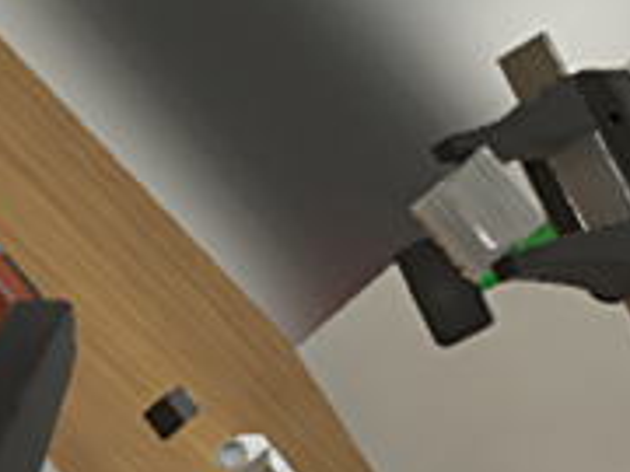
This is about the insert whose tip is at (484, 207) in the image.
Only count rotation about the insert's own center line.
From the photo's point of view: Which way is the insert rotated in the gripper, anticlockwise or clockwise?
Anticlockwise

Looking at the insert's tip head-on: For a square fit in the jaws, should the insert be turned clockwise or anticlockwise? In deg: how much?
Clockwise, 14 degrees
